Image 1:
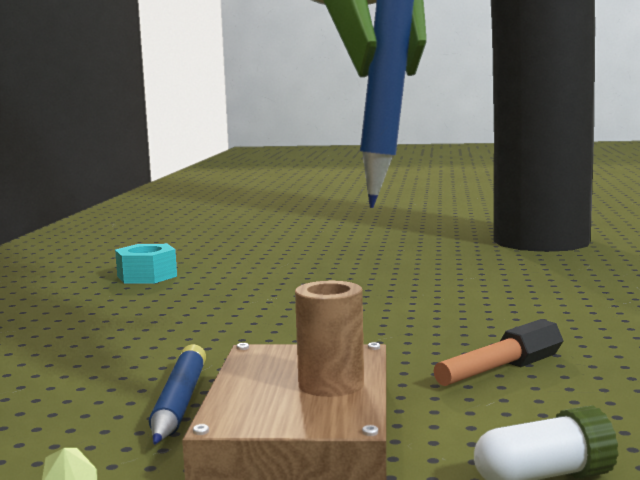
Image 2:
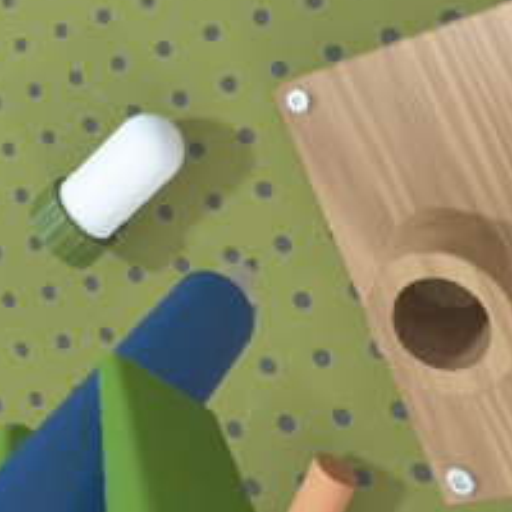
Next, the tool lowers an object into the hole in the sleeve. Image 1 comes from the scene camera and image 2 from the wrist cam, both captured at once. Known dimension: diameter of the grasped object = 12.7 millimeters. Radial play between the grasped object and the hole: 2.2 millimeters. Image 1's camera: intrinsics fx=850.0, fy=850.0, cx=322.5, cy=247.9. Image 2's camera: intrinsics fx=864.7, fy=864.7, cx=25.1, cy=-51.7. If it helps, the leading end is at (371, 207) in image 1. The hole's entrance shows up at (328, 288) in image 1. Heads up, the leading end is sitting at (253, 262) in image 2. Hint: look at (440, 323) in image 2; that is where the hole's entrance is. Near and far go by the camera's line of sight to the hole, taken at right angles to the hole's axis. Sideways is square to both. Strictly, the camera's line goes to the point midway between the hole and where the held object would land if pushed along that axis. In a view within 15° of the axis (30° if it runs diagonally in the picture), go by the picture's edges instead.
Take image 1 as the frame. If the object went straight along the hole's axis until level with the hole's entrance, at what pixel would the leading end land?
(373, 307)

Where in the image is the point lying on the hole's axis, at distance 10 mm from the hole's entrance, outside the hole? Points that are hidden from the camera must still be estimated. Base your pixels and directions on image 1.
(327, 264)

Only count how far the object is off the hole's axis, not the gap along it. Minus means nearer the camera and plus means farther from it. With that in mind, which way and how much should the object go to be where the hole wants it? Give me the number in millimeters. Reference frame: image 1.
+27.3 mm

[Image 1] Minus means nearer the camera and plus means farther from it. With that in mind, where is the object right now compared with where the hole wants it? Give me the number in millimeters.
-27.3 mm

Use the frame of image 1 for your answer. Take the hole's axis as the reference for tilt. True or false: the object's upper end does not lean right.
false

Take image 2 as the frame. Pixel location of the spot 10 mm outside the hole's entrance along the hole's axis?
(438, 342)

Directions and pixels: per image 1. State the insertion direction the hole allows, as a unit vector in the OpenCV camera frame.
[0.03, 0.98, 0.21]

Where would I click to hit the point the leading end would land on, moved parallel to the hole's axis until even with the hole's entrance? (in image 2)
(295, 213)

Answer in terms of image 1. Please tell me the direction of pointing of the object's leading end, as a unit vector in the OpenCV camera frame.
[-0.10, 0.98, 0.14]

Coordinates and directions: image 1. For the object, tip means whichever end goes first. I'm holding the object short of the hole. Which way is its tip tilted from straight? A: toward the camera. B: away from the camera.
A

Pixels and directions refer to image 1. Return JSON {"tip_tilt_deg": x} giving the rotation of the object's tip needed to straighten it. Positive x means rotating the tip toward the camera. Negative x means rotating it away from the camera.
{"tip_tilt_deg": -4}

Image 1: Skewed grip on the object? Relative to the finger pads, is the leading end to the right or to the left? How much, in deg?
Left, 8°

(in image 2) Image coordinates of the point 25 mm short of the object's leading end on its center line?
(199, 328)

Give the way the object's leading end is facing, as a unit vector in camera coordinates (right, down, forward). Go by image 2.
[0.54, -0.08, 0.84]

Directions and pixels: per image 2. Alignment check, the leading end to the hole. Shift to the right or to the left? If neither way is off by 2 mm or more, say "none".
Right

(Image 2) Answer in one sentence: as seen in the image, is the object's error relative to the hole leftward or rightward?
Its error is leftward.
